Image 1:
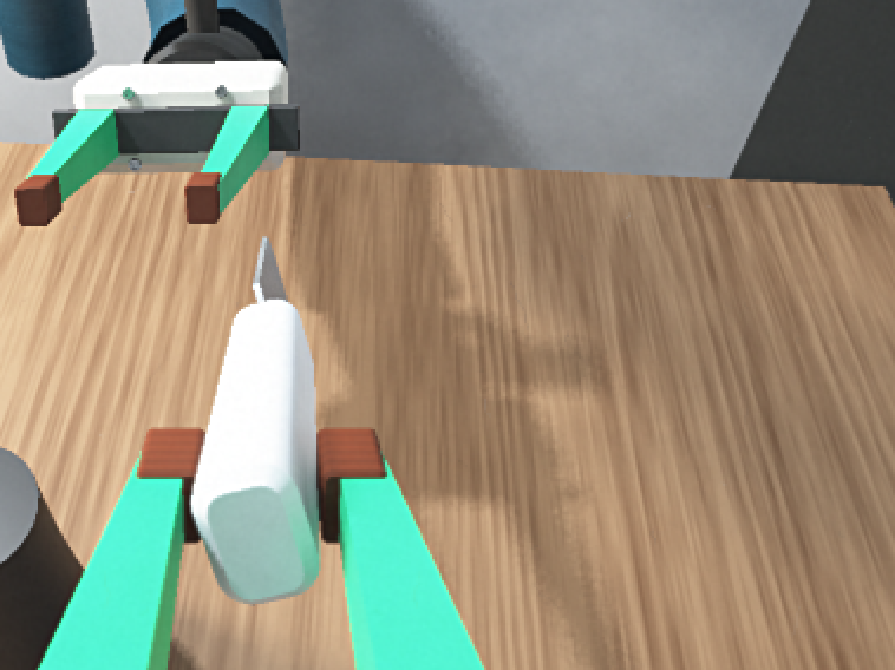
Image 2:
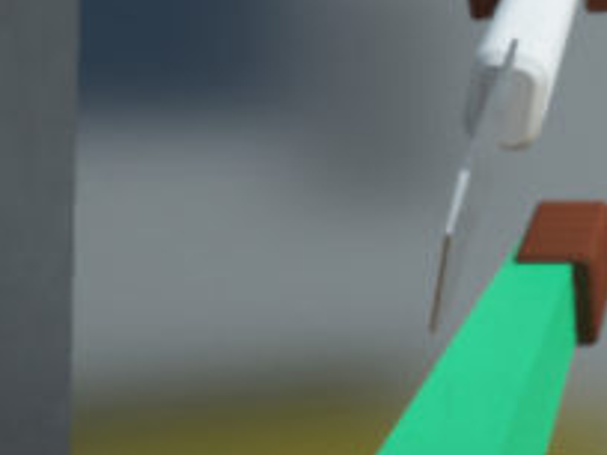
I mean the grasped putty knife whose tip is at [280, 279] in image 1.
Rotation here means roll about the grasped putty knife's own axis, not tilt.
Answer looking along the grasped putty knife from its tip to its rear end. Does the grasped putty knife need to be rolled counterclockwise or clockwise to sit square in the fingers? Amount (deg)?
16° counterclockwise

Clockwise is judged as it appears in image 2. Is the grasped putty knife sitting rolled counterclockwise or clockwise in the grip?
clockwise

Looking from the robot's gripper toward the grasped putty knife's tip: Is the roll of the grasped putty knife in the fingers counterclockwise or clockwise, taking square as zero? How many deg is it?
16° counterclockwise

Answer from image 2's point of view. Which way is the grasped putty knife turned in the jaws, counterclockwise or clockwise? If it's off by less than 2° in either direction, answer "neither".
clockwise
